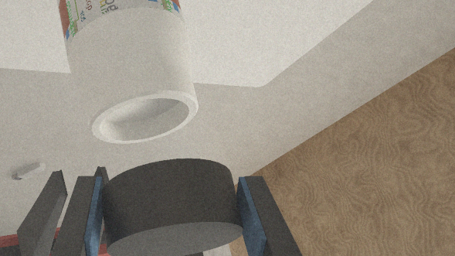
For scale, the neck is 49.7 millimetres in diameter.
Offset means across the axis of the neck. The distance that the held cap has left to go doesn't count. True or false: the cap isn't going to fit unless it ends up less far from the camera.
False

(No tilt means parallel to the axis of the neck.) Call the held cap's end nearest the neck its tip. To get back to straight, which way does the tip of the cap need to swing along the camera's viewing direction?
Toward the camera

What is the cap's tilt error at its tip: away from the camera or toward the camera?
The tip is off by 7° away from the camera.
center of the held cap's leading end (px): (166, 187)
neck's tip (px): (144, 121)
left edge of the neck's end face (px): (93, 133)
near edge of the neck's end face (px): (138, 97)
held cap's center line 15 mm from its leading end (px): (171, 221)
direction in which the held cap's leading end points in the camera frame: [-0.13, -0.93, 0.34]
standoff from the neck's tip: 3.24 cm
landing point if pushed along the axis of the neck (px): (150, 117)
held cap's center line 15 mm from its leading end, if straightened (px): (174, 221)
